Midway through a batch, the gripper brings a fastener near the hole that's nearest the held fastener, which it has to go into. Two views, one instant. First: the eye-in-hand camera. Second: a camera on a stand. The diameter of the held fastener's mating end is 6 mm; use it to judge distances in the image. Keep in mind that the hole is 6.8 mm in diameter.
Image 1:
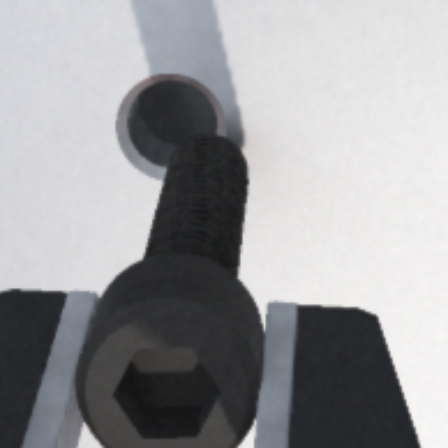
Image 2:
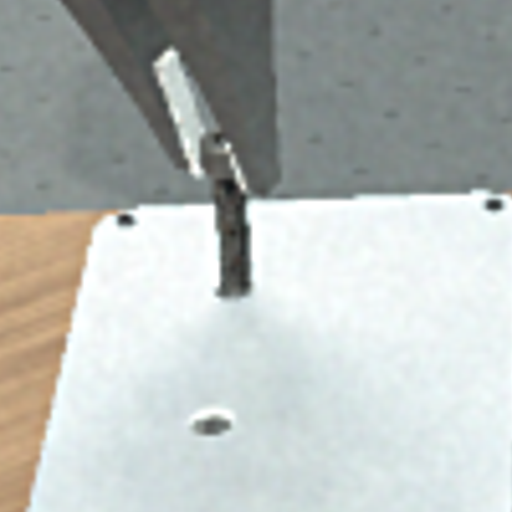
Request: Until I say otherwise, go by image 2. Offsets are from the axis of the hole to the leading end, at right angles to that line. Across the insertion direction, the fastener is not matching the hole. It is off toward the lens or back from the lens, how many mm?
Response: Toward the lens, 3.8 mm.
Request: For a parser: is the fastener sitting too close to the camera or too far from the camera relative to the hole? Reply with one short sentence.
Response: It is too close to the camera.
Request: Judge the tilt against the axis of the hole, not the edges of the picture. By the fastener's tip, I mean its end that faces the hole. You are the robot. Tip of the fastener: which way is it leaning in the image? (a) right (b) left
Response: b
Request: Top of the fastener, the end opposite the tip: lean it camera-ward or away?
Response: Away
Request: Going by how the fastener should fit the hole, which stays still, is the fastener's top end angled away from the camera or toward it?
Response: The top end is angled 2 degrees toward the camera.
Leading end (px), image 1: [208, 171]
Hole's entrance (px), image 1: [170, 127]
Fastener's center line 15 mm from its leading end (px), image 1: [191, 264]
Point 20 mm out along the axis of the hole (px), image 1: [122, 243]
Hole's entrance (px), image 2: [233, 287]
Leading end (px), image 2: [237, 284]
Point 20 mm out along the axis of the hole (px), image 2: [222, 187]
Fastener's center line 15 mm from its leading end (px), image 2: [231, 210]
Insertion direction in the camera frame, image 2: [0.06, 0.85, 0.52]
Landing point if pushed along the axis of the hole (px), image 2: [238, 297]
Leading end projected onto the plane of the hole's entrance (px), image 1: [212, 158]
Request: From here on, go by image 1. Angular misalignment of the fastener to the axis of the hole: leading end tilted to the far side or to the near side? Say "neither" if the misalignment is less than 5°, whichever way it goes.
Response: neither
